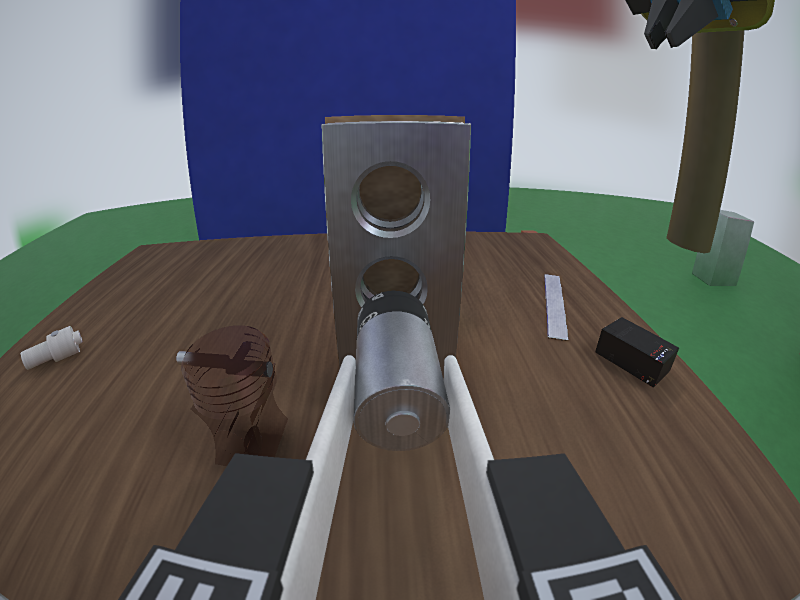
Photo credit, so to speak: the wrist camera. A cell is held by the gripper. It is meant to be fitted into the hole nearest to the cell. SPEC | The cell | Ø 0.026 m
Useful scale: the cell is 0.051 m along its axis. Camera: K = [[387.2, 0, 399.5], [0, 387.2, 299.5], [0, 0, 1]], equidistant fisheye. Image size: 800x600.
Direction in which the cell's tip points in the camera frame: [-0.07, -0.49, 0.87]
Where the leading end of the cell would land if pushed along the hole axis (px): (391, 293)
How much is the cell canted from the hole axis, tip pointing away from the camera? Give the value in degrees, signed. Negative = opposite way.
-2
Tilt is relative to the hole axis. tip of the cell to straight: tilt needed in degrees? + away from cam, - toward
+2°
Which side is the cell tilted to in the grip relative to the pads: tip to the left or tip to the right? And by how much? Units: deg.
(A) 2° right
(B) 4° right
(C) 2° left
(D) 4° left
D
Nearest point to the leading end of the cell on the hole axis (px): (392, 317)
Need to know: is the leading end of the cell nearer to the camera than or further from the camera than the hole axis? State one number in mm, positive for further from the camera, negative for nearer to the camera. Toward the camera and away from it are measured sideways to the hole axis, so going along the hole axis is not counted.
1.5
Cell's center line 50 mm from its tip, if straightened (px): (396, 418)
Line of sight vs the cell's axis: 32°
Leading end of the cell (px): (392, 321)
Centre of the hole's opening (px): (391, 290)
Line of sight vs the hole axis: 26°
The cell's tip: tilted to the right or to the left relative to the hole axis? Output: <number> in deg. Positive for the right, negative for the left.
-2
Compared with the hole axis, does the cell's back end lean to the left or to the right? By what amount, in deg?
Right, 2°
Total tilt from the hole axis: 3°
